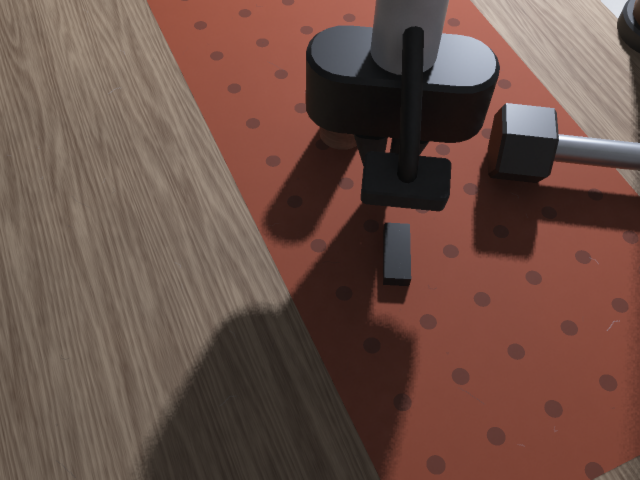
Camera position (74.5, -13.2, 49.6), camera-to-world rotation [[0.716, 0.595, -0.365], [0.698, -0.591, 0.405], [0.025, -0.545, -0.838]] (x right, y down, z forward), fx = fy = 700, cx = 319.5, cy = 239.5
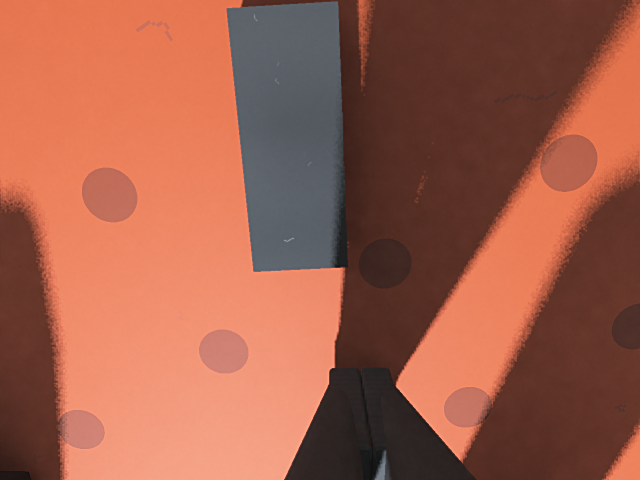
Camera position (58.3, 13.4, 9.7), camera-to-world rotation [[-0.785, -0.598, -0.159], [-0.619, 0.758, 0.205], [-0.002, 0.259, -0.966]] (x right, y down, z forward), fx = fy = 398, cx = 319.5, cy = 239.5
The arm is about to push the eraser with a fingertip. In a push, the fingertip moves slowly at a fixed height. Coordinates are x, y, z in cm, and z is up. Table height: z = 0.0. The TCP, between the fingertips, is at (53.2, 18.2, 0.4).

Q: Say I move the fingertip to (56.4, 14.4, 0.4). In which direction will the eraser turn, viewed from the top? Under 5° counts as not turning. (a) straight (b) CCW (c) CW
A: b
